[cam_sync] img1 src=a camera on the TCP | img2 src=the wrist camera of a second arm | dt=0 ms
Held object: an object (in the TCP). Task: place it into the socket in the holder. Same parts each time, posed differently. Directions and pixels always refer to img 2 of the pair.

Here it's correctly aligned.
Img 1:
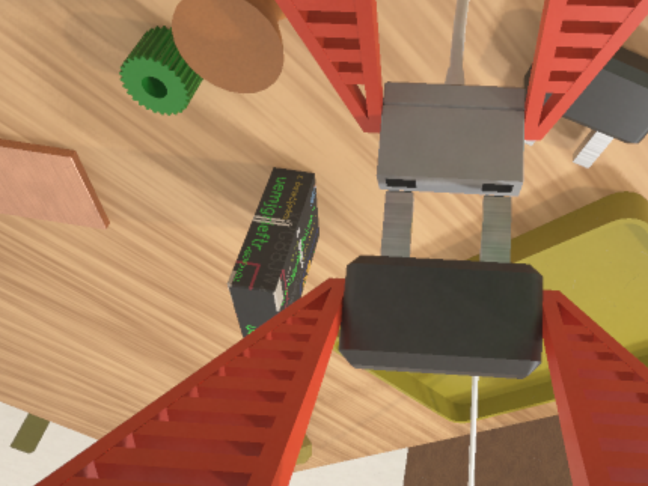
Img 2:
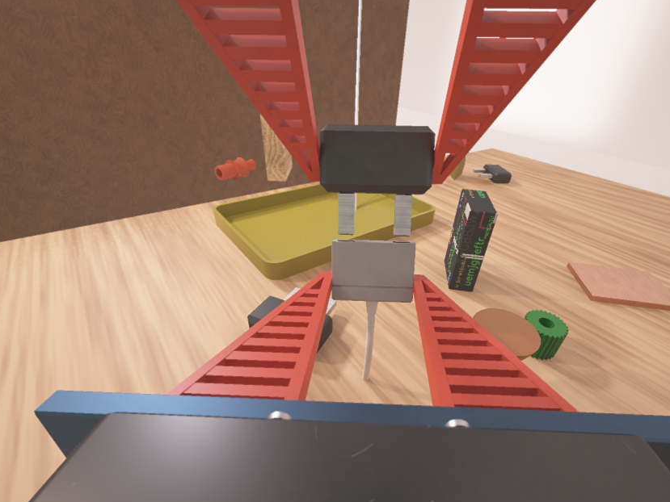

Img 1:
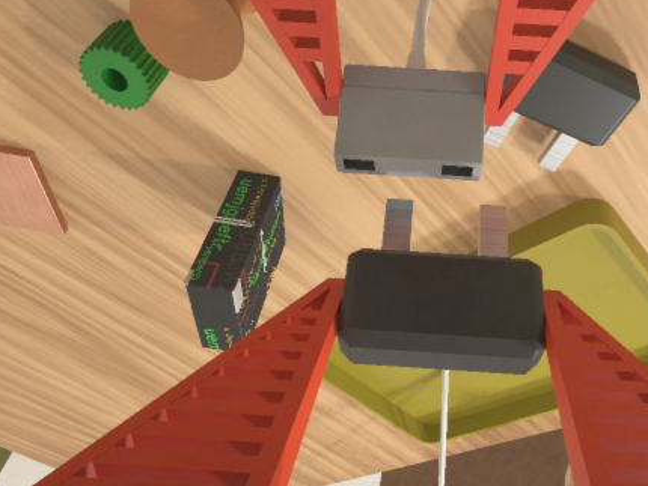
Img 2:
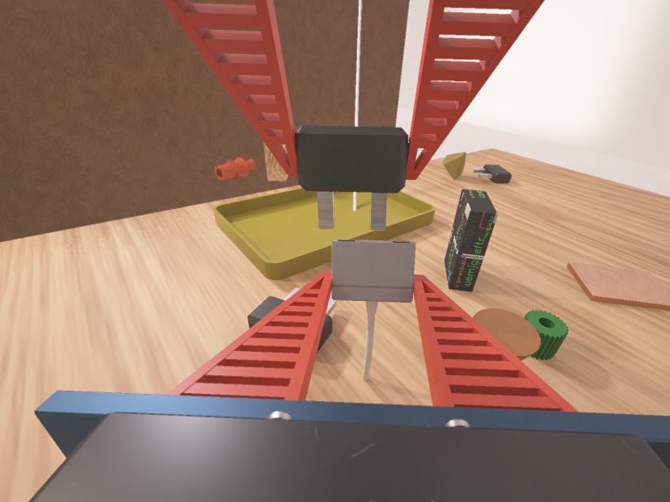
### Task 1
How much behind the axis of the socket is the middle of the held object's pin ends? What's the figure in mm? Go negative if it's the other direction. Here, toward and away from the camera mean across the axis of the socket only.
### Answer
10.3
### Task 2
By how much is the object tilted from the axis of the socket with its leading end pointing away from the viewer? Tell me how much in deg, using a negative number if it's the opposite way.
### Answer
13.0
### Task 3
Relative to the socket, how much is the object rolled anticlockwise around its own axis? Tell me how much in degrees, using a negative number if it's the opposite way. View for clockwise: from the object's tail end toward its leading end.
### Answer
-0.4
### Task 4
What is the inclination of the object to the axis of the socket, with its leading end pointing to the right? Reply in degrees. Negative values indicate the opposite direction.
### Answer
0.6
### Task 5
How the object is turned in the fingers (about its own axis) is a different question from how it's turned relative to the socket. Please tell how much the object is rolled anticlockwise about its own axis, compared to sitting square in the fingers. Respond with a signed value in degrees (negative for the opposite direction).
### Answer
-2.3
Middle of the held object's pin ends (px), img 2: (352, 228)
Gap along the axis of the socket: 4.1 mm

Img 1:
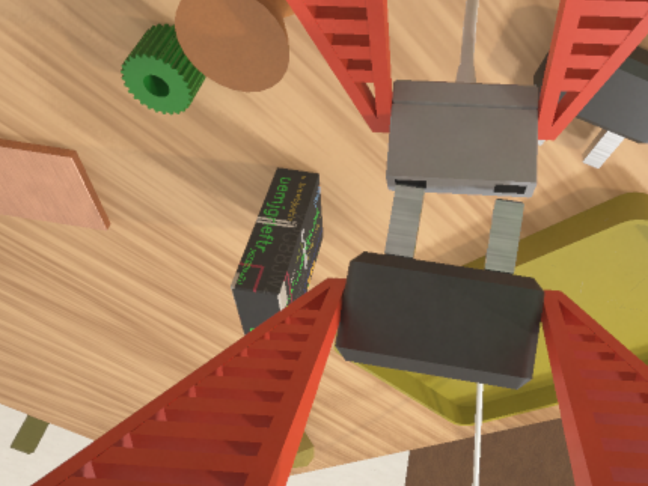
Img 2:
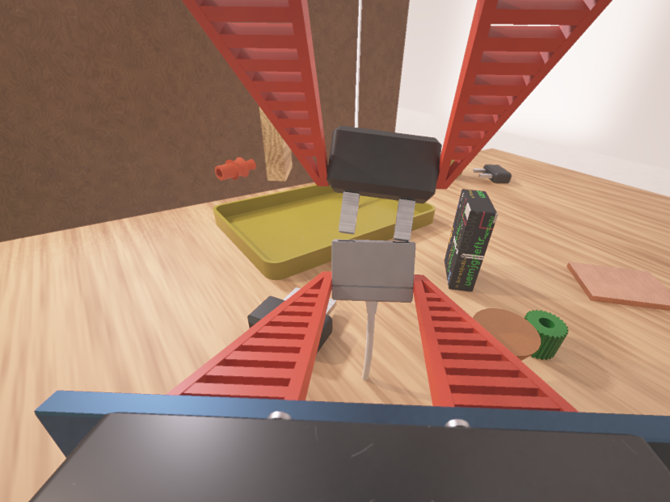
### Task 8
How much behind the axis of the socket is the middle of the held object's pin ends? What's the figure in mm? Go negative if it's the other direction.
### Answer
-0.1
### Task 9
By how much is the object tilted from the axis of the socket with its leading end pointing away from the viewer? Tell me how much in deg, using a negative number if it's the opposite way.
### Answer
-9.3
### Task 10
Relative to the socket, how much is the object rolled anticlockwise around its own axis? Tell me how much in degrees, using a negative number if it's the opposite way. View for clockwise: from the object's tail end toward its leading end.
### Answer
0.0
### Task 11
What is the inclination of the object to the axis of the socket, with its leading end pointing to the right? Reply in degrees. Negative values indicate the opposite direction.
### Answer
-5.9
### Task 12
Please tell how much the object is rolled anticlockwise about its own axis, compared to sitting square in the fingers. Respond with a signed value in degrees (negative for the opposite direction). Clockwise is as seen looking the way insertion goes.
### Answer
0.5
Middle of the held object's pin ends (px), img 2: (373, 237)
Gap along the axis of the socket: 1.8 mm

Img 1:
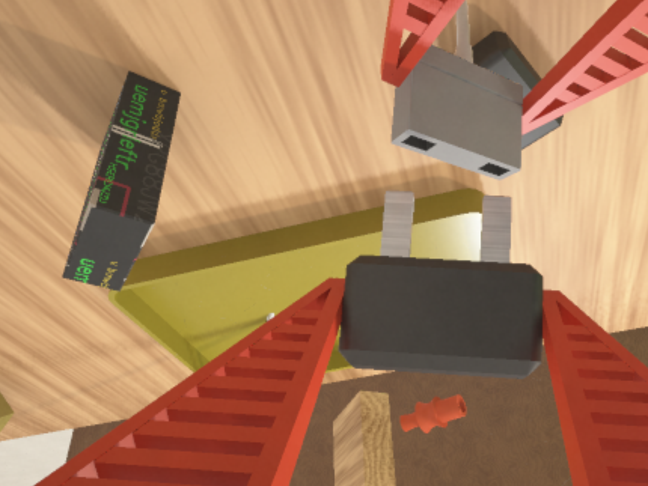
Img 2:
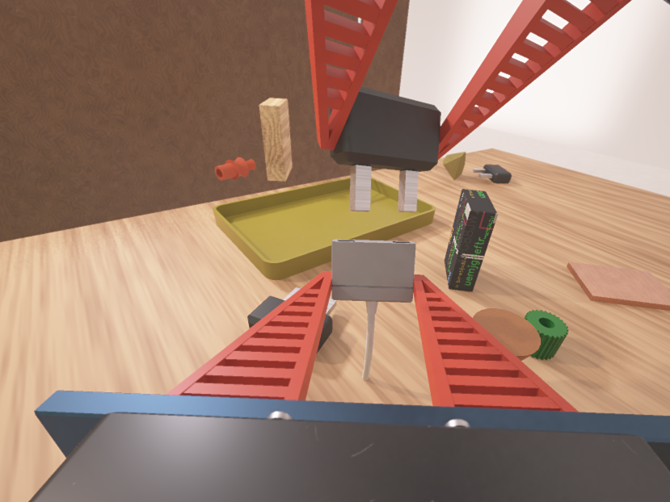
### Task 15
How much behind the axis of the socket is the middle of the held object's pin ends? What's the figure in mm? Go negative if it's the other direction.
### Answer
-2.5
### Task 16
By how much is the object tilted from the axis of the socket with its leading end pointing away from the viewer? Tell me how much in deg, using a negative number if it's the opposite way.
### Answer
0.0
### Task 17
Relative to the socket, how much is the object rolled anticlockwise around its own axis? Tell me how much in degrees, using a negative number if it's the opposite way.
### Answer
33.3
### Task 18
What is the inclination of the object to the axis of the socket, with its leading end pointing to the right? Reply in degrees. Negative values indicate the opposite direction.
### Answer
0.0
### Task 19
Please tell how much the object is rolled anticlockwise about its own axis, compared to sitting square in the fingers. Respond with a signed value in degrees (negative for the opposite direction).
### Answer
0.0
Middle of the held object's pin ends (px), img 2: (384, 211)
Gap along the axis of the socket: 11.7 mm

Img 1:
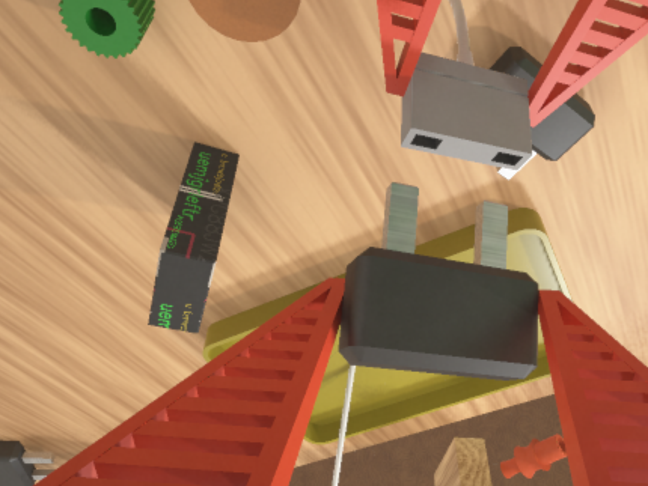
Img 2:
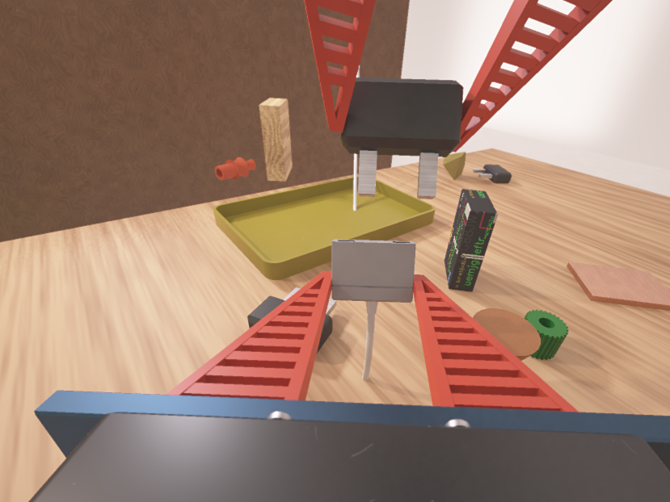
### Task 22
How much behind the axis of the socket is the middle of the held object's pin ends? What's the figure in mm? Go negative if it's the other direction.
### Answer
-5.6
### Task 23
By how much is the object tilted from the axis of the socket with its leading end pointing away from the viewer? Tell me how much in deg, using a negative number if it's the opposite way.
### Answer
-7.4
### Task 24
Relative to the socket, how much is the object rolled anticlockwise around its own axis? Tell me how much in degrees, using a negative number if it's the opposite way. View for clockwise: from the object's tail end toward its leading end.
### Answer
-0.5
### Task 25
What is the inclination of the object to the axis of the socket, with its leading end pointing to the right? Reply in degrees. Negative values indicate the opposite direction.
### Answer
-0.8
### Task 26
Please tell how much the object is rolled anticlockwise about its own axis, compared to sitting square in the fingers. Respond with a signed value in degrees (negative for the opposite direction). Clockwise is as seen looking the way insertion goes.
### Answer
-21.6
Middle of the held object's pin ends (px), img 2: (396, 197)
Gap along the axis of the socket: 17.2 mm
